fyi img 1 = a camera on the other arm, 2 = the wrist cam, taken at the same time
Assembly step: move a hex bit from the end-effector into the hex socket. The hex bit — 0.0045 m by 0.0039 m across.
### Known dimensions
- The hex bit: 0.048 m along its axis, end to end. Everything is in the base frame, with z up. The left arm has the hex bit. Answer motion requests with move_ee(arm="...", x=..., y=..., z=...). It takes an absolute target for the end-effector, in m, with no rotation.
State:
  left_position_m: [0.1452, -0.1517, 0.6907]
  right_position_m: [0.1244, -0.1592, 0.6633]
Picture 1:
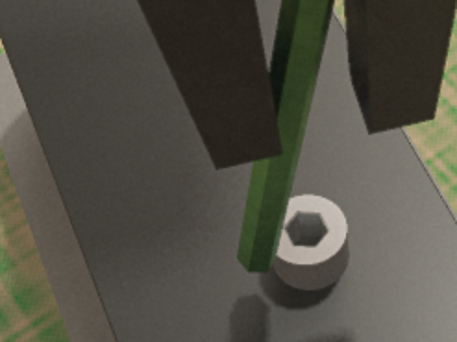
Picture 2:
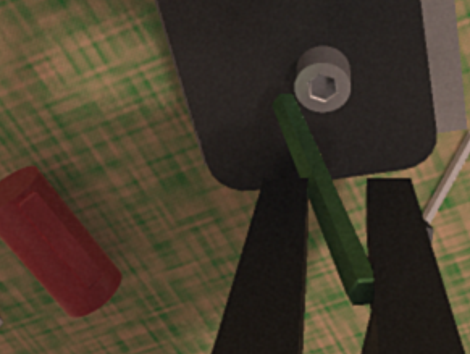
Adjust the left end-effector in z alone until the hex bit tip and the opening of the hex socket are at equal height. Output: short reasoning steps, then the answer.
Now at [0.1452, -0.1517, 0.6907]
Move by [0.0000, 0.0000, -0.0006]
x: 0.1452 + 0.0000 = 0.1452
y: -0.1517 + 0.0000 = -0.1517
z: 0.6907 - 0.0006 = 0.6901
Answer: move_ee(arm="left", x=0.1452, y=-0.1517, z=0.6901)
